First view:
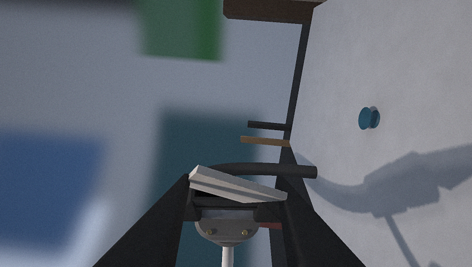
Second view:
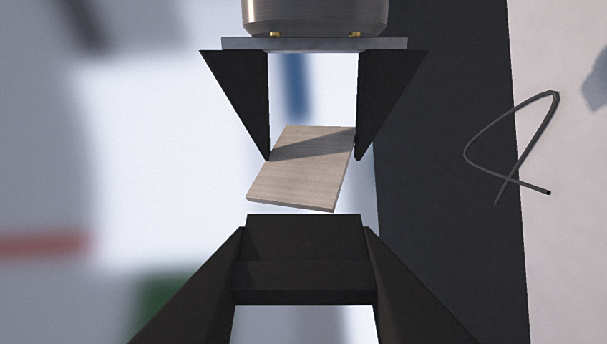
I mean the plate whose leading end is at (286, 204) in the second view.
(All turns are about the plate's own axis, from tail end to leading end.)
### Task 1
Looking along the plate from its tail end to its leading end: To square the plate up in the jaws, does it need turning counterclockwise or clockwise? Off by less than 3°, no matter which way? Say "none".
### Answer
Counterclockwise
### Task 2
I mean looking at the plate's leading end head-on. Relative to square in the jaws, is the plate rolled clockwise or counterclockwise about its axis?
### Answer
Counterclockwise
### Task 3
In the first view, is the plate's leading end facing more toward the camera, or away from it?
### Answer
Away
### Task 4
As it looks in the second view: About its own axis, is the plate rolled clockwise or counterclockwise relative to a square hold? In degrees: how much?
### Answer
Counterclockwise, 13°
